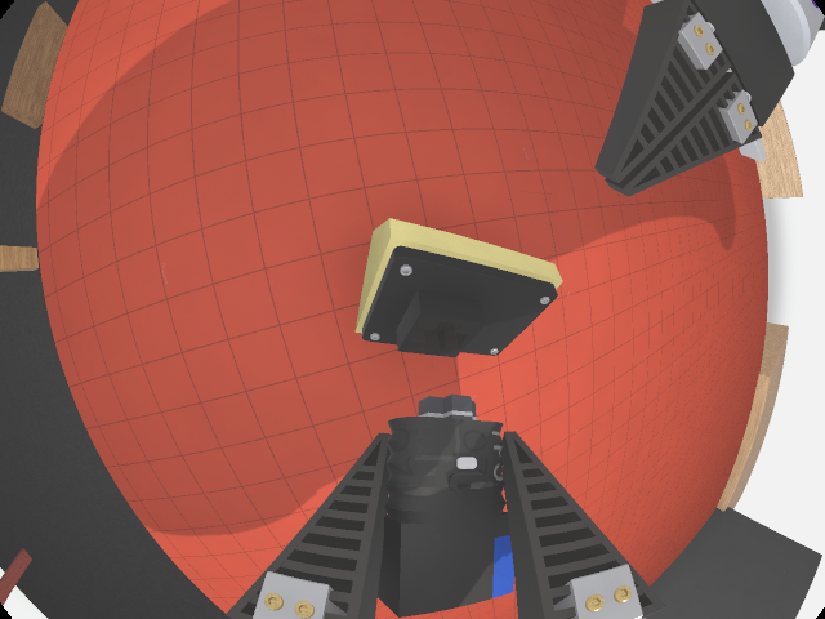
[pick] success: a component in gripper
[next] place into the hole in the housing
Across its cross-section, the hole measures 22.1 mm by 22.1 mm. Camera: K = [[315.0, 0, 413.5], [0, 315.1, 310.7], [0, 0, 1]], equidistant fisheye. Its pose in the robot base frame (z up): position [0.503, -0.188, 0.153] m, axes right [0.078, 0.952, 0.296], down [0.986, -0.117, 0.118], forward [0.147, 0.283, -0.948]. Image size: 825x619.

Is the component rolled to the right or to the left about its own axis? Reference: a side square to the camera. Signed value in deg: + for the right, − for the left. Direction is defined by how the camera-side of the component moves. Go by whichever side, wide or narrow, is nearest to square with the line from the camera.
30
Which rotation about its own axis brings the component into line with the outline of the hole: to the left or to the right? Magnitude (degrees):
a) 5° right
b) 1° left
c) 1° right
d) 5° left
d
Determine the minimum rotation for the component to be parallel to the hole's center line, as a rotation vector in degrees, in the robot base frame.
[-4, -7, 2]
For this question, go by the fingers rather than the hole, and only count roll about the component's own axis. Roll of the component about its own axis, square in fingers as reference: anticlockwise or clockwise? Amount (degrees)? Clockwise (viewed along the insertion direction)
clockwise, 28°
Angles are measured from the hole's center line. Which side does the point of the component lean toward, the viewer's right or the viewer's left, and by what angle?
The viewer's right, 6°
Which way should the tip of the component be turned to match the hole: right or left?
Left
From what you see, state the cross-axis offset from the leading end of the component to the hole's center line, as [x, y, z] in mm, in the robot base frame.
[-3.7, -1.0, 3.6]
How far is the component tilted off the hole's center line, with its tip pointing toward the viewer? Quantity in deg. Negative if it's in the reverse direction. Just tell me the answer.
6
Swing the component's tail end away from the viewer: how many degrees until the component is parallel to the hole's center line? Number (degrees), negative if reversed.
-6
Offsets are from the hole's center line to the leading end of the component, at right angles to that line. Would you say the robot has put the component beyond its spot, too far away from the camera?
Yes
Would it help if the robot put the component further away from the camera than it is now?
No
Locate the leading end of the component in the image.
(447, 401)
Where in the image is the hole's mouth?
(440, 338)
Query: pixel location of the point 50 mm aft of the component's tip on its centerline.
(447, 530)
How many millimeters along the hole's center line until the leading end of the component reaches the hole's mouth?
25.8 mm
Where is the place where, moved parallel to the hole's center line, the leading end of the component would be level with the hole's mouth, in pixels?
(439, 344)
